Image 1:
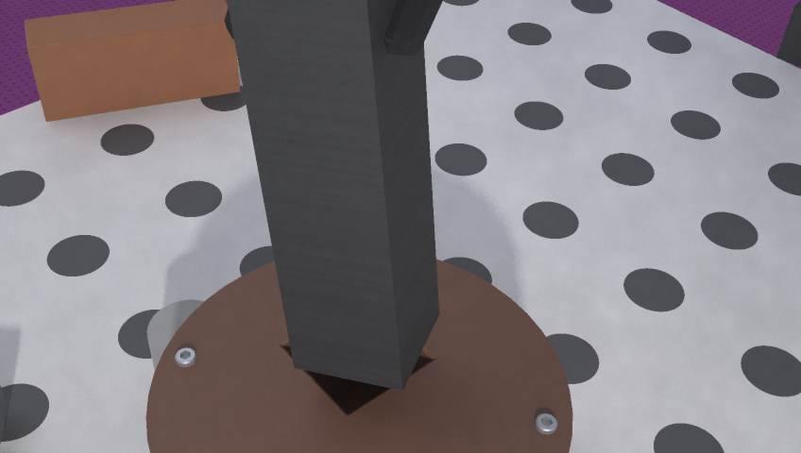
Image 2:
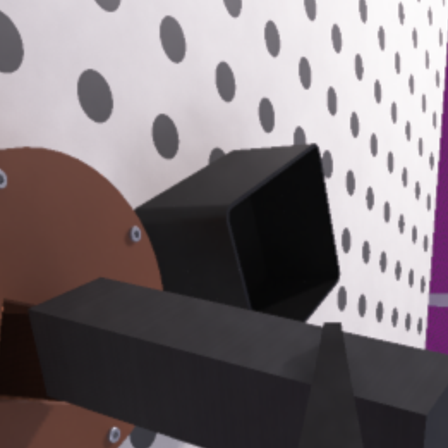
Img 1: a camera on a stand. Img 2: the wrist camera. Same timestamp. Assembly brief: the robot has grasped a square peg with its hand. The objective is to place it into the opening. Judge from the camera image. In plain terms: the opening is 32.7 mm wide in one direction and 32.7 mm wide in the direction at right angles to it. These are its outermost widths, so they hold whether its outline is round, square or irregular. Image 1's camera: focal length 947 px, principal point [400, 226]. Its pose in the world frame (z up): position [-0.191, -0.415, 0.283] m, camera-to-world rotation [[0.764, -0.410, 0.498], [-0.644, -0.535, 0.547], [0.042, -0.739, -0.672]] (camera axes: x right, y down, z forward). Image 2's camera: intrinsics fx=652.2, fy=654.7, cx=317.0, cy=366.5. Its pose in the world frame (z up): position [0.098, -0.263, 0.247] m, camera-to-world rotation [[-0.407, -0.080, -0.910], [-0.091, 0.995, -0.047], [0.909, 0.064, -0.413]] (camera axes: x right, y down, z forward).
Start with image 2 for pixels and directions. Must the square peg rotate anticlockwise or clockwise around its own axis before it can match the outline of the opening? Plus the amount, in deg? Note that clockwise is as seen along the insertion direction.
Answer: clockwise, 30°

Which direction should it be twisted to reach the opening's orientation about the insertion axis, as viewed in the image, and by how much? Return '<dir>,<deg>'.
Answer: clockwise,30

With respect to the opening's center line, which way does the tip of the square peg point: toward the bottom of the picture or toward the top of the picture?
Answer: up

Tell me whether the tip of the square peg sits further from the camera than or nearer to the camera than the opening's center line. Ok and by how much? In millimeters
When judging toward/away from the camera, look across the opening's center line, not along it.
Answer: further, 2.8 mm

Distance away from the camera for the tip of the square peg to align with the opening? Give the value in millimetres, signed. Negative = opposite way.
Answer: -2.8

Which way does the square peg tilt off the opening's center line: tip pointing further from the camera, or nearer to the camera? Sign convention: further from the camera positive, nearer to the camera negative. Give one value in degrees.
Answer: 0
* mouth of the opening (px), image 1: [357, 350]
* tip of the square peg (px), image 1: [368, 340]
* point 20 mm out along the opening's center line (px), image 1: [358, 306]
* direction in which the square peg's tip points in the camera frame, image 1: [0.07, 0.81, 0.58]
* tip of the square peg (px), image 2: [74, 335]
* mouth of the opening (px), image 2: [38, 354]
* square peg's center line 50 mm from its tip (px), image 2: [188, 366]
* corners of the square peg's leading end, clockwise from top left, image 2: [27, 308], [100, 276], [114, 357], [47, 396]
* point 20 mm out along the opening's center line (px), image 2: [81, 358]
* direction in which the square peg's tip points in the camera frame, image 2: [-0.89, -0.22, 0.41]
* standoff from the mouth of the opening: 13.7 mm
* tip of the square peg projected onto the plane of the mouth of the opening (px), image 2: [46, 333]
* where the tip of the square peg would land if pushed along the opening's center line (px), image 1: [367, 370]
